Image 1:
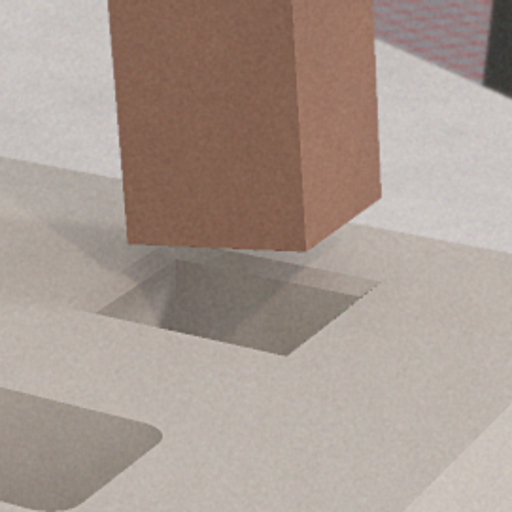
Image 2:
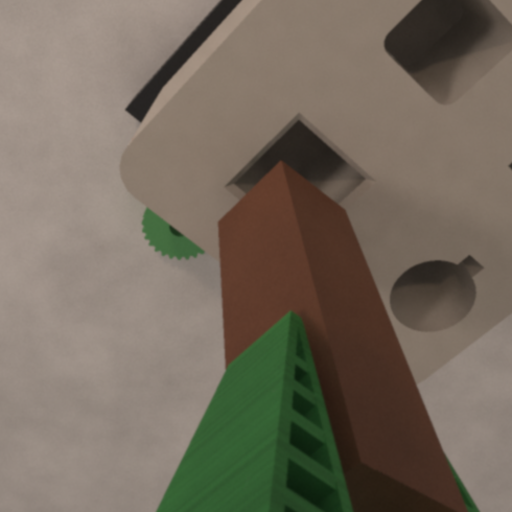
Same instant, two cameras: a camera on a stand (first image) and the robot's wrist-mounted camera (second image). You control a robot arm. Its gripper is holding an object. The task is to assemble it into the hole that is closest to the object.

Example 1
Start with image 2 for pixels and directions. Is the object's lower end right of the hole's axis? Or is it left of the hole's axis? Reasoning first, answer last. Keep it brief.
Tip at (282,215), hole at (300,184)
Gap along the axis ≈ 8.1 mm
Pushed straight in, it lands at (281,201)
Its miss has a component of 20.3 px left
Scale that way ≈ 3.4 px/mm
Offset = 20.3 / 3.4 = 6.0 mm
Answer: Left
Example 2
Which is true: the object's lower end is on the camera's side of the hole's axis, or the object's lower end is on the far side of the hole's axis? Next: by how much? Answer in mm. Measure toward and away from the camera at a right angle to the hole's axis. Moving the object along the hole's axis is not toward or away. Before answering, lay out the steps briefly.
Image 2: tip at (282,215), hole at (300,184)
Image 1: tip at (255,221), hole at (225,294)
Let g be the gap along the axis, d the offset away from image 2's camera, and s the offset to the right in image 2
s ≈ -6.0 mm
In image 2 it looks 8.0 mm out along the axis: 0.45 g + 0.89 d + 0.04 s = 8.0
In image 1 it looks 10.1 mm out along the axis: 0.93 g + 0.32 d - 0.15 s = 10.1
Solving: g = 8.1 mm, d = 5.2 mm
Answer: Far side, 5.2 mm
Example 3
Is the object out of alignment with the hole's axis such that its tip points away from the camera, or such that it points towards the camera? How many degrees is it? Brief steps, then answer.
If it were straight, the object would be seen about 30° from end-on
It's seen about 37° from end-on
Its rear end leans 37 - 30 = 7° away from the camera, so its tip points towards the camera
Answer: Towards, 7 deg
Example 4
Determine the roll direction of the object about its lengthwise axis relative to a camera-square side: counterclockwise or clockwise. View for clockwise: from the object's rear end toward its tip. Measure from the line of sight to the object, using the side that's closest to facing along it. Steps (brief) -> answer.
Across its tip, its midline runs from (251,244) to (314,185)
Square to the camera, that would run from (237,225) to (326,205)
So it's rolled about 36° counterclockwise
Answer: Counterclockwise
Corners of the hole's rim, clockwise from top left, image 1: (86,305), (177,245), (362,283), (279,348)
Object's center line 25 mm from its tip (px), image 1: (243,38)
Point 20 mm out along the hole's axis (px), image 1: (236,151)
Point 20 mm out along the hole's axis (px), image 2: (304,219)
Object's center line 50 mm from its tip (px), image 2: (316,363)
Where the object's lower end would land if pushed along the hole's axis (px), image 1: (251,277)
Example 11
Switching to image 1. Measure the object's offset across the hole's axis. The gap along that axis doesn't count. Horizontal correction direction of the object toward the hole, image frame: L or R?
L
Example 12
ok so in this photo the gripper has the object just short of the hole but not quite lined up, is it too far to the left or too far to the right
too far to the right
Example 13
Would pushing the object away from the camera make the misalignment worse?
Yes
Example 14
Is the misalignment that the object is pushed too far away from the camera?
Yes
